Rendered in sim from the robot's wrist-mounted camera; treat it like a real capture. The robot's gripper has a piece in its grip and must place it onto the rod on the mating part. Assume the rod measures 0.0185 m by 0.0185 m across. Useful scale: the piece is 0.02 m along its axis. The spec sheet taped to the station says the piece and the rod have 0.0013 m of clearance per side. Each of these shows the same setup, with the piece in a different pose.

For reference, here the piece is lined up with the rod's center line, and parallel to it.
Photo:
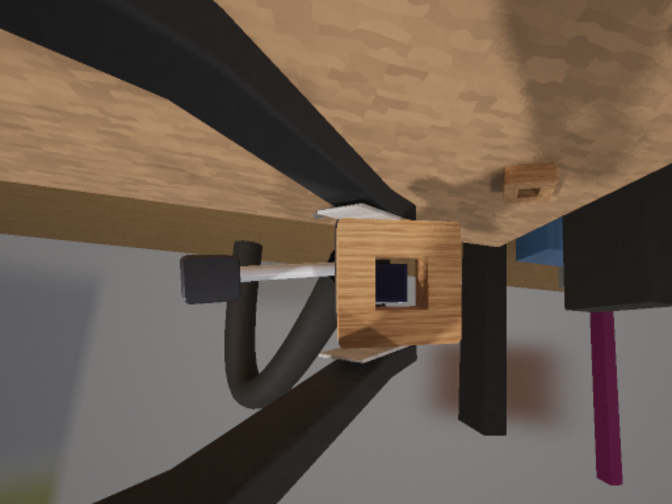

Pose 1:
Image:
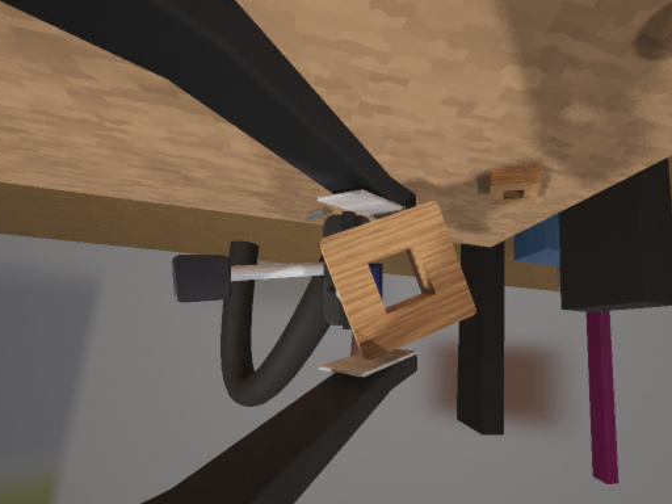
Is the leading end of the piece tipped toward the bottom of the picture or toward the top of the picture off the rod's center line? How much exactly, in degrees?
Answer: 1° down
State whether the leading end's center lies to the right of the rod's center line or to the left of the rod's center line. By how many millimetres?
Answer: 10 mm right
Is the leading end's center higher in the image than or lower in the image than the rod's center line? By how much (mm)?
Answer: 1 mm higher
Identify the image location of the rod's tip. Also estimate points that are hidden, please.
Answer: (365, 281)
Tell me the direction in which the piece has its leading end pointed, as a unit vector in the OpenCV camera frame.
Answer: [-0.22, 0.02, 0.98]

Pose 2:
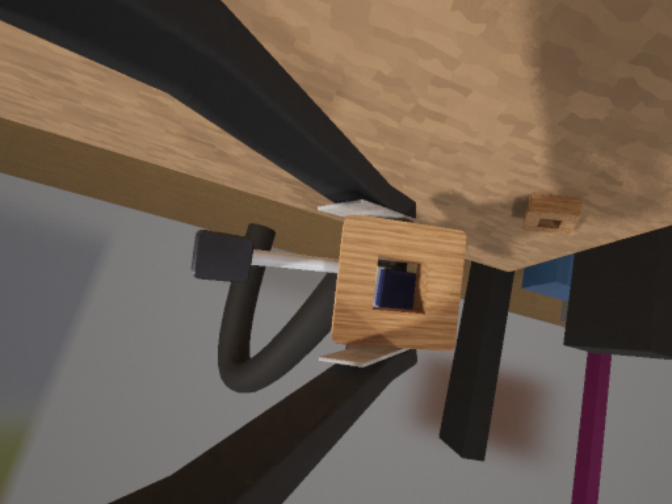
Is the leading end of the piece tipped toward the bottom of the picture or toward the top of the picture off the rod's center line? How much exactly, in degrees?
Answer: 1° down
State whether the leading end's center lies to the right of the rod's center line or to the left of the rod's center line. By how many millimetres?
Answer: 6 mm left
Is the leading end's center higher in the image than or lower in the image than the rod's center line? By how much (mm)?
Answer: 3 mm higher
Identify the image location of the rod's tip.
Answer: (403, 291)
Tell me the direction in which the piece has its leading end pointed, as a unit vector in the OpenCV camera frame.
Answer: [-0.22, 0.00, 0.98]

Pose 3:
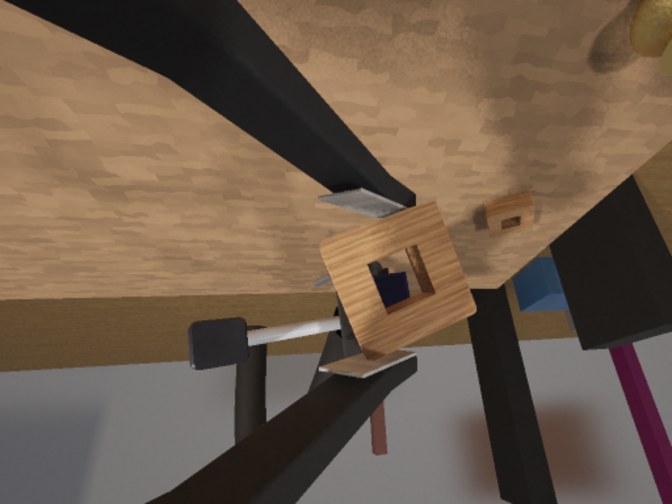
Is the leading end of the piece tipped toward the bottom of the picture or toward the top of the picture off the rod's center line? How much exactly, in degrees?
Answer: 15° up
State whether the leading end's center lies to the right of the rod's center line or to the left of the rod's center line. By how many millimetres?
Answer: 2 mm left
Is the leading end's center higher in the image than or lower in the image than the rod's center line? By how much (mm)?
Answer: 2 mm higher
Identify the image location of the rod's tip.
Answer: (391, 290)
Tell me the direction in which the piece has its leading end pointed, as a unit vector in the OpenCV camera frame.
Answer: [-0.22, 0.00, 0.98]

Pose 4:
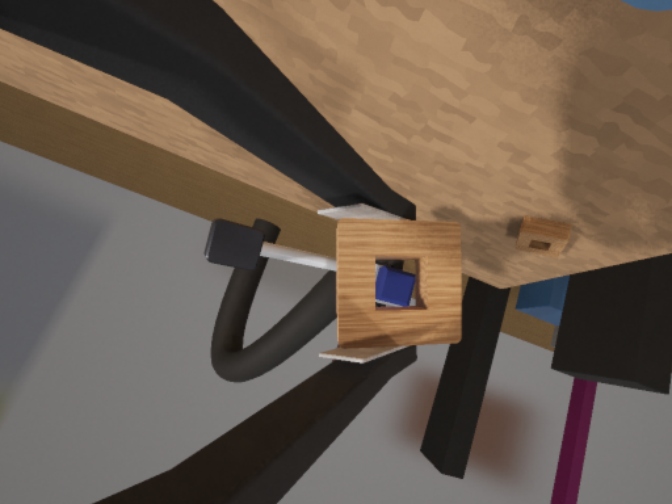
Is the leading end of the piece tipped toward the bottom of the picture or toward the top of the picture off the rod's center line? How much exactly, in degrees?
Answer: 0°
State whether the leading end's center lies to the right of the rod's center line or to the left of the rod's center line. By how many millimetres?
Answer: 8 mm left
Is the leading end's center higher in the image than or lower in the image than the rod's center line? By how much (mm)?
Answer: 2 mm higher
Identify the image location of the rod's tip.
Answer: (397, 286)
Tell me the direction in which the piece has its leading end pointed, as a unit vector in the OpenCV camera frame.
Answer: [-0.22, 0.00, 0.98]
